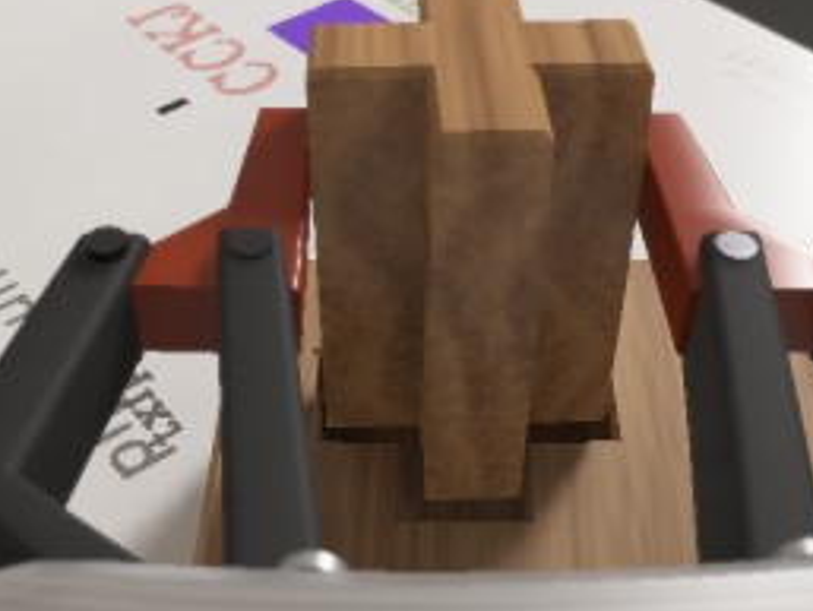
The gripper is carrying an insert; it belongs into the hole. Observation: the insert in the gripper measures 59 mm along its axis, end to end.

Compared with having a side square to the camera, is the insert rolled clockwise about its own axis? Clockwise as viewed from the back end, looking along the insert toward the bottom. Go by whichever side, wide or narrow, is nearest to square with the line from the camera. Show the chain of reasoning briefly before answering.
Across its bottom, its midline runs from (335, 400) to (590, 393)
Square to the camera, that would run from (336, 391) to (591, 402)
So it's rolled about 6° anticlockwise
=> No
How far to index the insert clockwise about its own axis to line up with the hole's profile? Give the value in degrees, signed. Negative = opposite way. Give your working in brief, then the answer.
Across its bottom, its midline runs from (335, 400) to (590, 393)
Matched to the hole, that would run from (335, 397) to (590, 397)
So it's rolled about 2° anticlockwise
=> 2
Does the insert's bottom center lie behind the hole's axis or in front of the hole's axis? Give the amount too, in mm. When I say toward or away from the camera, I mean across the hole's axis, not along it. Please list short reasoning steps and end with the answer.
Bottom at (463, 398), hole at (461, 395)
Gap along the axis ≈ 1.0 mm
Pushed straight in, it lands at (463, 402)
Its miss has a component of 7.0 px toward the viewer
Scale that way ≈ 5.04 px/mm
Offset = 7.0 / 5.04 = 1.4 mm
=> In front, 1.4 mm
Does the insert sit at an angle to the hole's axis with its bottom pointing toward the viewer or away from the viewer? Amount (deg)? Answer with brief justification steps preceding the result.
Bottom at (463, 398)
50 mm back along its center line: (476, 108)
If it were straight, that would be at (477, 119)
The difference has a component of 10.9 px away from the viewer
At about 4.74 px/mm, that's 10.9 / 4.74 = 2.3 mm
Its back end leans asin(2.3 / 50) = 3° that way, so its bottom points toward the viewer
=> Toward, 3 deg
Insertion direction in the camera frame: [0.05, 0.80, 0.60]
